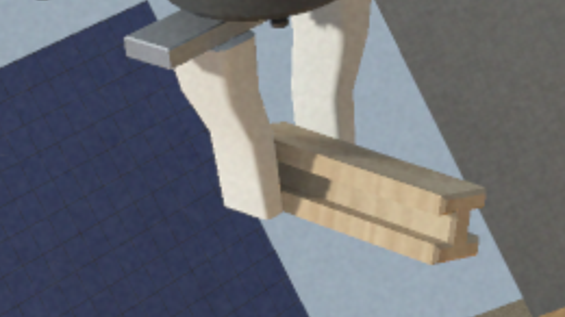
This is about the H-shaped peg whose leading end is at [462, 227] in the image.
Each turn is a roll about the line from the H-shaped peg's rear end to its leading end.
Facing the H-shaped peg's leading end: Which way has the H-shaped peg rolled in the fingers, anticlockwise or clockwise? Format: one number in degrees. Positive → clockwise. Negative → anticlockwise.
+17
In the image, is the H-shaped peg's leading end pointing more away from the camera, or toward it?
Toward
